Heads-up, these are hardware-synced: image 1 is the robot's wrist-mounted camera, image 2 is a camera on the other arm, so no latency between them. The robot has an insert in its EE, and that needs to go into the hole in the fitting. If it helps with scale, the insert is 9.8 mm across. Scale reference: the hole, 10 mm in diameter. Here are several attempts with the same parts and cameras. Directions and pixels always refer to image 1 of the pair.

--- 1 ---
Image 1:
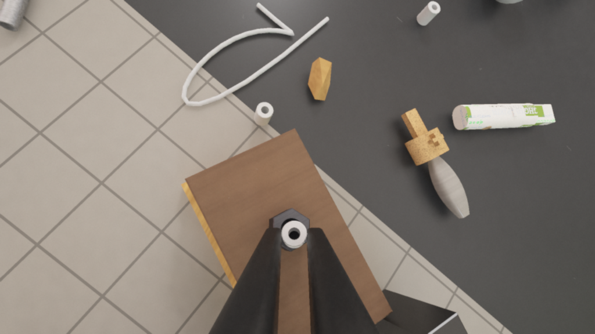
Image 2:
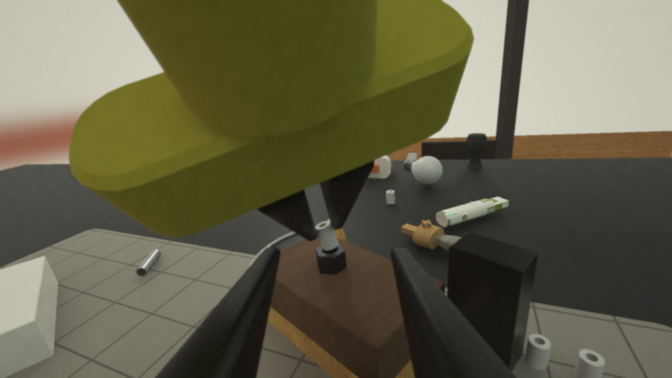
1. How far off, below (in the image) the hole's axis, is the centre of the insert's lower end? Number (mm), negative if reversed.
3
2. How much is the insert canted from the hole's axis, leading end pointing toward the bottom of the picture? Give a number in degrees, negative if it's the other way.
5
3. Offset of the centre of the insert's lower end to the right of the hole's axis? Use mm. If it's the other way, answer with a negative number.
0
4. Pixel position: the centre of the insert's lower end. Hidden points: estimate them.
[294, 236]
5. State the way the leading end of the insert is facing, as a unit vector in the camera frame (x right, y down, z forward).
[0.00, 0.27, 0.96]

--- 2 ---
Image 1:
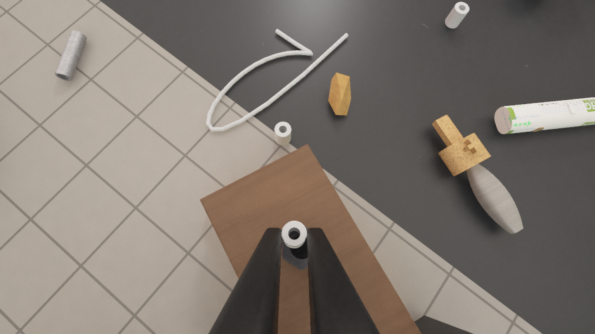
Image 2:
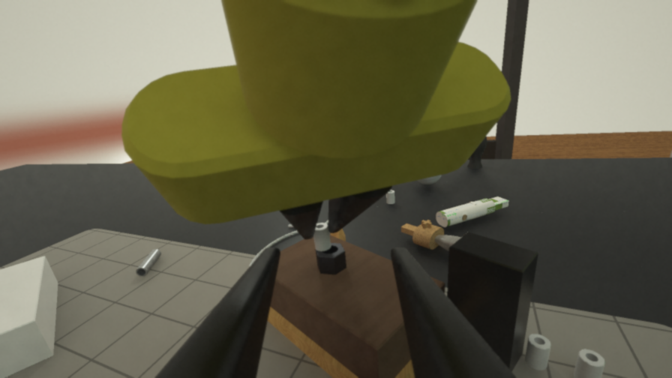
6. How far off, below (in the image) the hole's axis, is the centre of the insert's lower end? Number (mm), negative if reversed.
-4
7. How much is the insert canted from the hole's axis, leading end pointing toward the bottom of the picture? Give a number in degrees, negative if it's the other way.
0
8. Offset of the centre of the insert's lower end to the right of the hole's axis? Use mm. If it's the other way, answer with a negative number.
-3
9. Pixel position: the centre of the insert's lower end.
[294, 236]
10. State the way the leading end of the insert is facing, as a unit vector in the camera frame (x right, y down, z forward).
[0.00, 0.27, 0.96]

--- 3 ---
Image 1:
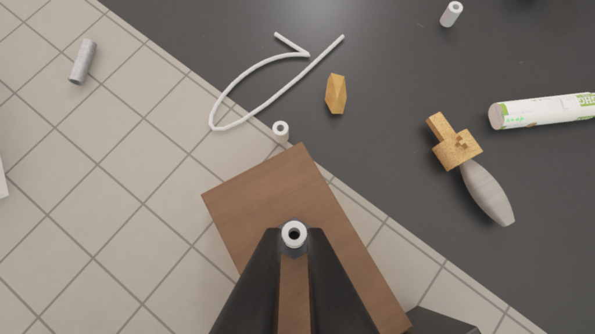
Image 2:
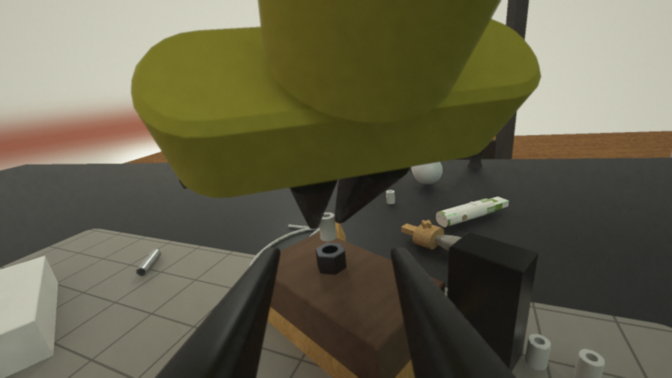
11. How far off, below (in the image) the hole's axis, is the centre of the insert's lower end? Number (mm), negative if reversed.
0
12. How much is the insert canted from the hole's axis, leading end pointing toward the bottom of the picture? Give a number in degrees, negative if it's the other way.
0
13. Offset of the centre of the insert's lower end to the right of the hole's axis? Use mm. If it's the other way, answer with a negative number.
0
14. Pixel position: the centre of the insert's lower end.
[294, 236]
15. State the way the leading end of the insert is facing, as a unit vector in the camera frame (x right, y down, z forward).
[0.00, 0.27, 0.96]

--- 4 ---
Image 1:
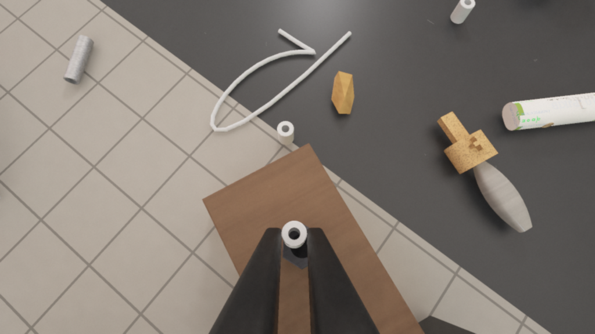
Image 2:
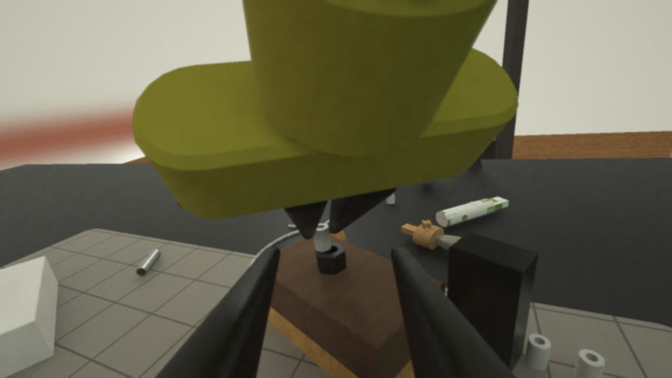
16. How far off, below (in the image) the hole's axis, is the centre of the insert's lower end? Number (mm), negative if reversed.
-4
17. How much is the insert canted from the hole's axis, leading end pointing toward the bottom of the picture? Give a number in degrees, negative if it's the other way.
0
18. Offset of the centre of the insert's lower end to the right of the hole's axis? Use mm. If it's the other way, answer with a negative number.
-3
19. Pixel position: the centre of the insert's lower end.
[294, 236]
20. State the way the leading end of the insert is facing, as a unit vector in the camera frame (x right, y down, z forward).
[0.00, 0.27, 0.96]
